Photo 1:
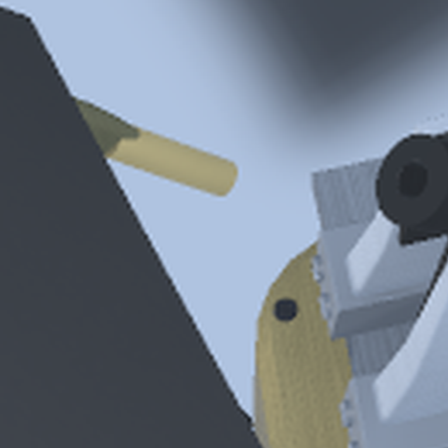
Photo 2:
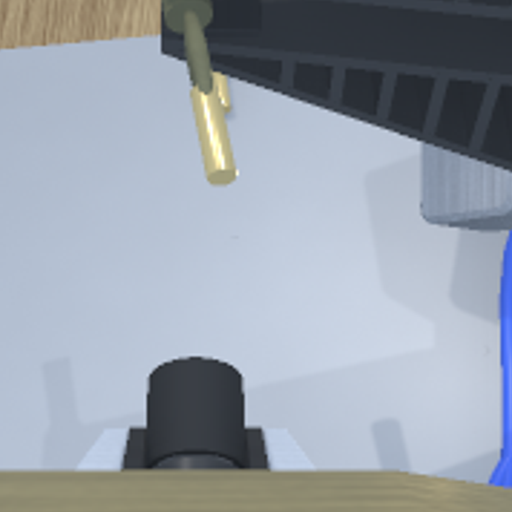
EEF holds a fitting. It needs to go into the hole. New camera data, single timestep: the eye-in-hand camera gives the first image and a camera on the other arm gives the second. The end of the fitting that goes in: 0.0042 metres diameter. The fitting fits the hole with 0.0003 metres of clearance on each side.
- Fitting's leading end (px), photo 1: (226, 179)
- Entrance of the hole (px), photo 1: (412, 179)
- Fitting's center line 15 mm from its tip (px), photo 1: (109, 137)
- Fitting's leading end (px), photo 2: (222, 177)
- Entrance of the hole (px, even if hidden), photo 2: (195, 382)
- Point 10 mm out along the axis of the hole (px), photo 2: (195, 316)
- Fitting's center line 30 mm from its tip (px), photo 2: (187, 8)
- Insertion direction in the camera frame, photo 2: [0.00, 0.85, -0.53]
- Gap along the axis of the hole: 29.5 mm
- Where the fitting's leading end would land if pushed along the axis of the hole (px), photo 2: (225, 363)
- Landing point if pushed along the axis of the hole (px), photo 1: (391, 221)
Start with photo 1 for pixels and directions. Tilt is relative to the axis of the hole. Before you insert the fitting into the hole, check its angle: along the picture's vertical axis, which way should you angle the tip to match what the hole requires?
Up
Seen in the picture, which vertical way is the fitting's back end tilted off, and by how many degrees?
Up, 3°
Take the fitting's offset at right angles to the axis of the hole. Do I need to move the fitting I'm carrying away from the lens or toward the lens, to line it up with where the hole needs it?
I need to move it toward the lens.
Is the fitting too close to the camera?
No.
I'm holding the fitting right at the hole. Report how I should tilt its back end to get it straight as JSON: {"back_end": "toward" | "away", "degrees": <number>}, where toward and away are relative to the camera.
{"back_end": "toward", "degrees": 11}
